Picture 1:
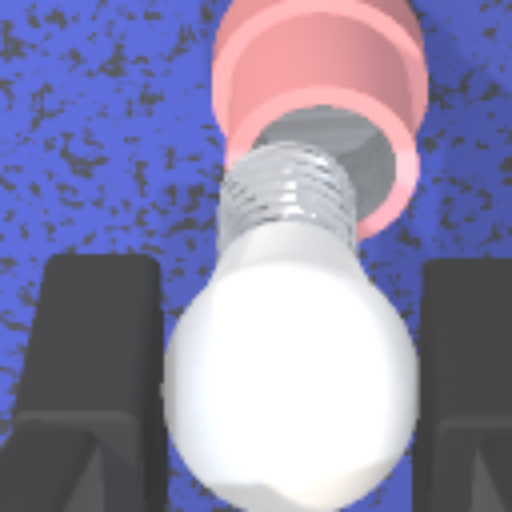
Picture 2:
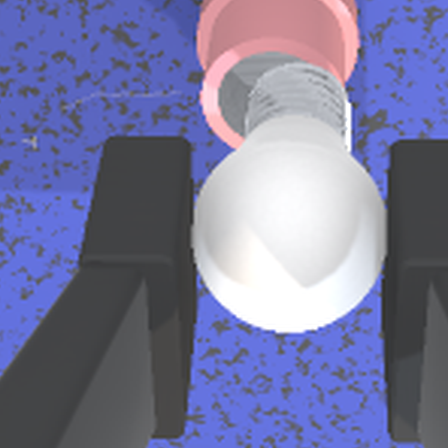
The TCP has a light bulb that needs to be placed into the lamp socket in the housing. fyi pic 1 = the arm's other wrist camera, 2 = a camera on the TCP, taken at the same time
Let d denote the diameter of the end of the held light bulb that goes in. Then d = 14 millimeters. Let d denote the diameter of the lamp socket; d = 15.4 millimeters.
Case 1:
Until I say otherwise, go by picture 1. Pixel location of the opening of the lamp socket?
(321, 169)
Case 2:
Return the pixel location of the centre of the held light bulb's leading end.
(286, 194)
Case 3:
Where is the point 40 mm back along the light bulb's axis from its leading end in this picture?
(293, 476)
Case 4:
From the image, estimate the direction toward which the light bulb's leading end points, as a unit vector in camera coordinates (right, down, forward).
[-0.01, -0.59, 0.81]
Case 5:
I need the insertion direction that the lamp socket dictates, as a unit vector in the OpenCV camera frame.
[0.01, -0.57, 0.82]
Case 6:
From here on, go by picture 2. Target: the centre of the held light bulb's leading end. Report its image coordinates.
(299, 104)
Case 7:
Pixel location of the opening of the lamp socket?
(273, 100)
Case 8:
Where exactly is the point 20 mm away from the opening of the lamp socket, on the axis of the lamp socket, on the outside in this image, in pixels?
(267, 185)
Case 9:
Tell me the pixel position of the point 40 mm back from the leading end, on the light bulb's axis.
(285, 292)
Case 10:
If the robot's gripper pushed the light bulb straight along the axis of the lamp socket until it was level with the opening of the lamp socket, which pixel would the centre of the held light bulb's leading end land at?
(299, 93)
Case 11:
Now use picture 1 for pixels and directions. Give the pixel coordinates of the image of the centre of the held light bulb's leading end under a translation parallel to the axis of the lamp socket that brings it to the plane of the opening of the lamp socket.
(286, 179)
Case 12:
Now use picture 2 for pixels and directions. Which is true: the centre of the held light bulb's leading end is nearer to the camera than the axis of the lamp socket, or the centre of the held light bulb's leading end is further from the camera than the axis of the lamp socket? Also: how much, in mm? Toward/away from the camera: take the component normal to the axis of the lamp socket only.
nearer, 1 mm
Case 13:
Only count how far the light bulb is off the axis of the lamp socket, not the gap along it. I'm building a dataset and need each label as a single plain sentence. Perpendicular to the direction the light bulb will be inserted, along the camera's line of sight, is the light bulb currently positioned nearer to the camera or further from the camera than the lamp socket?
It is positioned nearer to the camera.
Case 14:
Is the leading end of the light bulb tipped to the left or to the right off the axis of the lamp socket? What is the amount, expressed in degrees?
right, 1°
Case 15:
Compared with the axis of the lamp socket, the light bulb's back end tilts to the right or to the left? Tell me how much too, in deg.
left, 1°
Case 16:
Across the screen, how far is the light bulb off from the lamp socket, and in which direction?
4 mm to the right
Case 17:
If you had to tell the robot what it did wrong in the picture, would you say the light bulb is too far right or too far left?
I'd say it's too far right.
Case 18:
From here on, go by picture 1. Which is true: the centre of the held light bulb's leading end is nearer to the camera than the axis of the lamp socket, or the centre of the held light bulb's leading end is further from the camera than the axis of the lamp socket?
further
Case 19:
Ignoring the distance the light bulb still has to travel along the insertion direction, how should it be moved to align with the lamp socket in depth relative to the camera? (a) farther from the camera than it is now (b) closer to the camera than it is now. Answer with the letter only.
b
